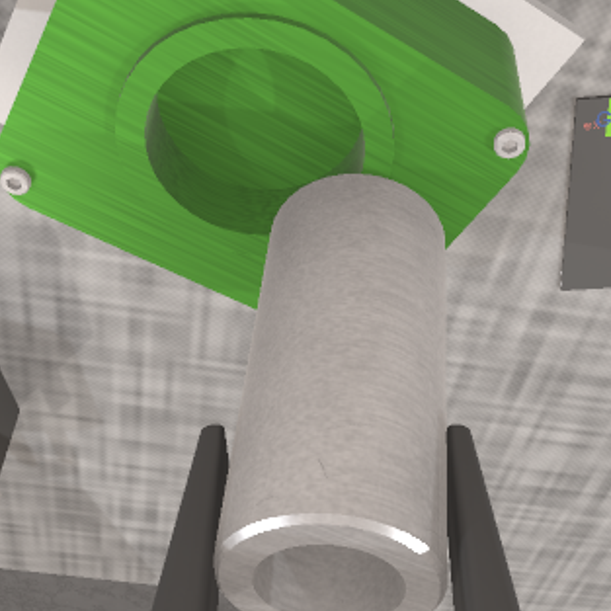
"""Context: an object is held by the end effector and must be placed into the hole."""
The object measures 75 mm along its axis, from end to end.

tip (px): (357, 246)
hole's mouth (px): (255, 149)
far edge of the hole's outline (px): (253, 234)
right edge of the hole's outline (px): (364, 158)
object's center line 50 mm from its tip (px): (340, 450)
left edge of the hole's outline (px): (144, 140)
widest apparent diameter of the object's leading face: 175 px
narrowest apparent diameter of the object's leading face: 134 px
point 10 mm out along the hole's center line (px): (250, 183)
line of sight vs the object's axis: 40°
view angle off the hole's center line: 35°
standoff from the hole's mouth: 2.0 mm
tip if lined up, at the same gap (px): (254, 155)
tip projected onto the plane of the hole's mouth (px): (357, 239)
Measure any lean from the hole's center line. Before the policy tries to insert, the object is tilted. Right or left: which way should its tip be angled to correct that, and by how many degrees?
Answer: Left, 2 degrees
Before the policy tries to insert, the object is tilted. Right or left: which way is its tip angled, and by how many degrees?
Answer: Right, 2 degrees
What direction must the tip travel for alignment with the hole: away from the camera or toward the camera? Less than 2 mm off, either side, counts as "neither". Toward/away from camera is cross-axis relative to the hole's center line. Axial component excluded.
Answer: toward
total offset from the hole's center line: 27.7 mm
